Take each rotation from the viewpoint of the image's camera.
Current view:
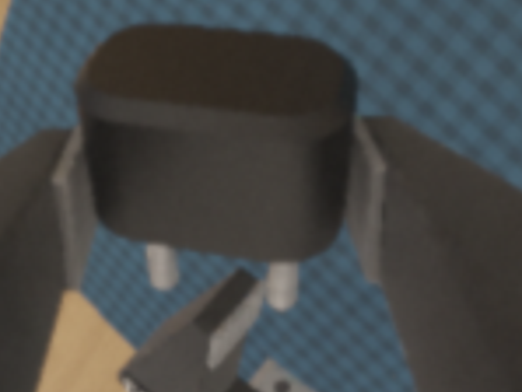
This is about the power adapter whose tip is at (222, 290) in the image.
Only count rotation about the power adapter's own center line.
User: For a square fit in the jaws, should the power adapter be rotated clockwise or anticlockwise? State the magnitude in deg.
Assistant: anticlockwise, 15 deg
